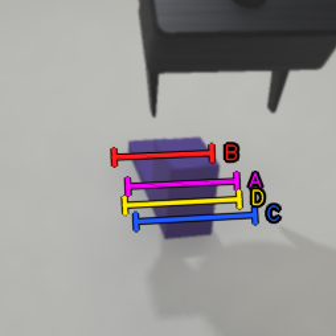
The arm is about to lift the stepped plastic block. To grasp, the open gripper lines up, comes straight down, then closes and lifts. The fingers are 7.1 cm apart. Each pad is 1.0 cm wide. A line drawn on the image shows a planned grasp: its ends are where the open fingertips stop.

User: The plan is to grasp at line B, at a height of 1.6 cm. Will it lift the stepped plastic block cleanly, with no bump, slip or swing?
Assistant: No
